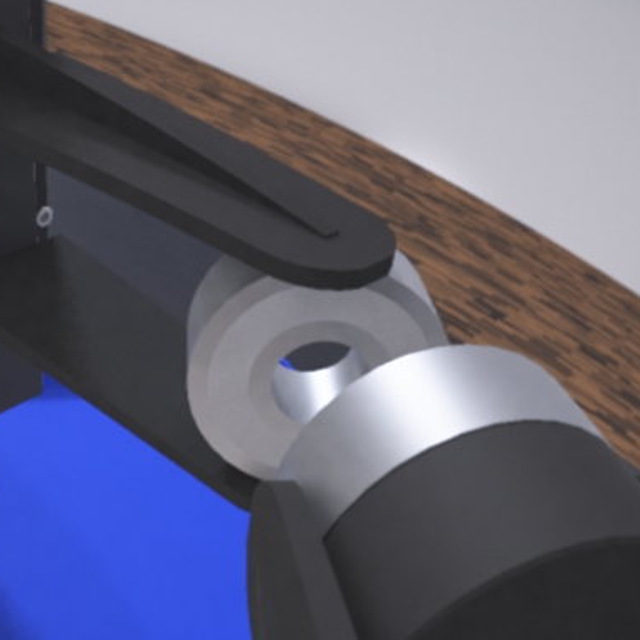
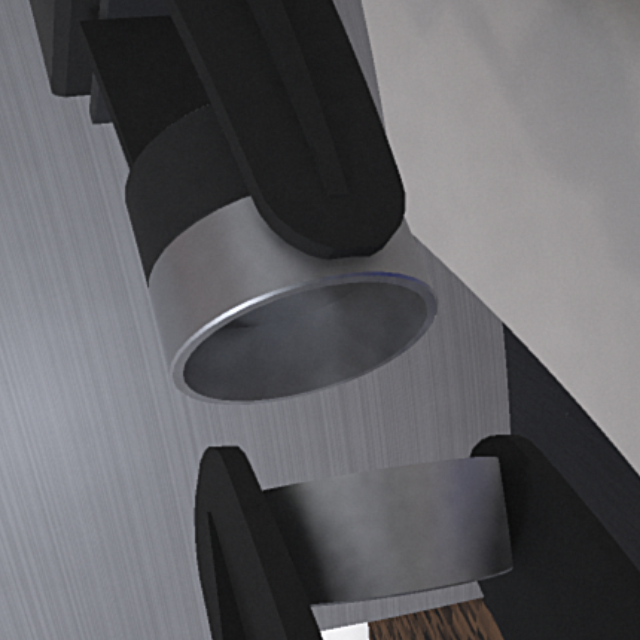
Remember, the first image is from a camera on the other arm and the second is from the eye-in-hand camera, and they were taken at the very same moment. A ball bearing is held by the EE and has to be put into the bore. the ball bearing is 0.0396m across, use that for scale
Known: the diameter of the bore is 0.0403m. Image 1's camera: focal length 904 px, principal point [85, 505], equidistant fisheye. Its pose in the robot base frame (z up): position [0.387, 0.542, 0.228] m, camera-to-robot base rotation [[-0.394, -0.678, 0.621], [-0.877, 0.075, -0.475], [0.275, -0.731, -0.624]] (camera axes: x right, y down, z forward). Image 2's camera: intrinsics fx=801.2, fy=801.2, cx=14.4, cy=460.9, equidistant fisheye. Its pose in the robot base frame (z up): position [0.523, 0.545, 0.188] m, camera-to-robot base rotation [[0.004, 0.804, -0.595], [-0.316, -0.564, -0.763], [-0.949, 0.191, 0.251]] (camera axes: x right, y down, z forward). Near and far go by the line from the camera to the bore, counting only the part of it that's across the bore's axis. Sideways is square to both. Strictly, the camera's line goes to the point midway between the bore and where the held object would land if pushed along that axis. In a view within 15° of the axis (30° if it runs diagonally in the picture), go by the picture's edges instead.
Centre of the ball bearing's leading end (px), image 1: [321, 384]
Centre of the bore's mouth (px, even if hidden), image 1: [427, 492]
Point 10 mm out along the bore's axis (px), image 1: [401, 447]
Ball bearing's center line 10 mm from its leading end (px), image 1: [313, 348]
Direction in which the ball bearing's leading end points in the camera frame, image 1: [-0.09, 0.67, -0.74]
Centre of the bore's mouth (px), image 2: [307, 348]
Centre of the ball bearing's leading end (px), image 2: [359, 483]
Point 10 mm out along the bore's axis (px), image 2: [324, 407]
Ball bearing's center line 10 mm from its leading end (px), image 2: [369, 555]
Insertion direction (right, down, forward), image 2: [-0.15, -0.94, 0.32]
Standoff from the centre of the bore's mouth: 24.1 mm
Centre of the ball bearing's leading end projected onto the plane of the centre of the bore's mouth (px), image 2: [314, 327]
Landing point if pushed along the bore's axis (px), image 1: [376, 487]
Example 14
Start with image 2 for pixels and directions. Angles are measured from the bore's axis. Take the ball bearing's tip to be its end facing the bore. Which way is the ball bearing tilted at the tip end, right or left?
Right
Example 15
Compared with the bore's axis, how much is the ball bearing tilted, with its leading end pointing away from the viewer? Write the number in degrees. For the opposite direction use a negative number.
-8
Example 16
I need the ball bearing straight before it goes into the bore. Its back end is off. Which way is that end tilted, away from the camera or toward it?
Away from the camera.
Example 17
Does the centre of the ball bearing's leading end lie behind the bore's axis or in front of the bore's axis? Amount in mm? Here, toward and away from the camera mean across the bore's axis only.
In front, 7.4 mm
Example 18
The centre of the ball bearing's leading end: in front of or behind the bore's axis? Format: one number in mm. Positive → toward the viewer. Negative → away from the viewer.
7.4
